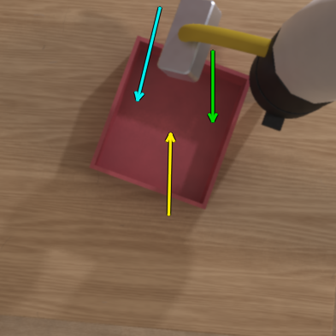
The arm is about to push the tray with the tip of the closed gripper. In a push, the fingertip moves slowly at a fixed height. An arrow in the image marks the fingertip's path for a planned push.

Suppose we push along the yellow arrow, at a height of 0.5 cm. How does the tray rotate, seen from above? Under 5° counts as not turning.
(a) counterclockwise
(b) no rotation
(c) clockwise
b
